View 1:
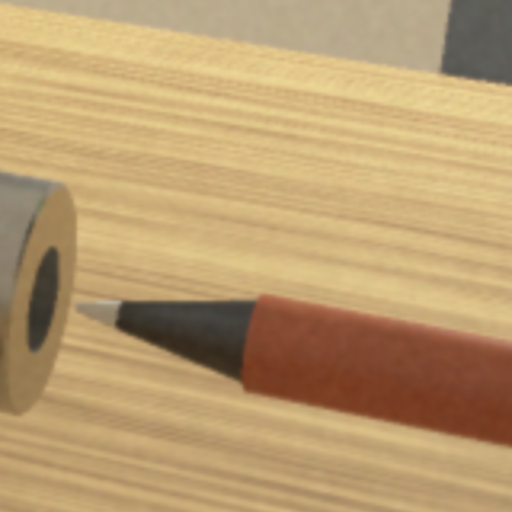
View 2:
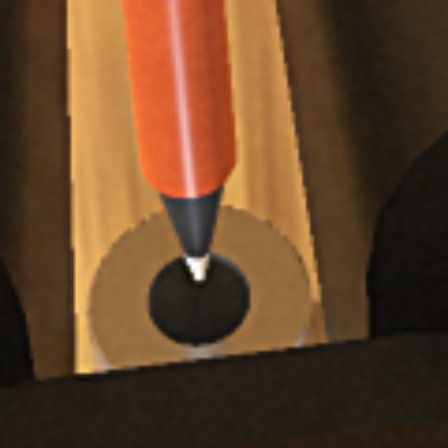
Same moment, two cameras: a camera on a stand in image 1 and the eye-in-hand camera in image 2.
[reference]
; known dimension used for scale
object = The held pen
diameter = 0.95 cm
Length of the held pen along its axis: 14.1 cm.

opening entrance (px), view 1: [43, 299]
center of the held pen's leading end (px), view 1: [76, 306]
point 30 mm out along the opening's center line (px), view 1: [356, 362]
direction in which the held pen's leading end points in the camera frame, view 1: [-0.91, -0.15, 0.39]
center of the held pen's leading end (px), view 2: [199, 275]
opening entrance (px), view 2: [199, 298]
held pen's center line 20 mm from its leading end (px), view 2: [186, 135]
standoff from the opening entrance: 3.3 mm
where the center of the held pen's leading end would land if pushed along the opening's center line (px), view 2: [201, 297]
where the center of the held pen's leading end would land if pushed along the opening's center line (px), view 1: [42, 300]
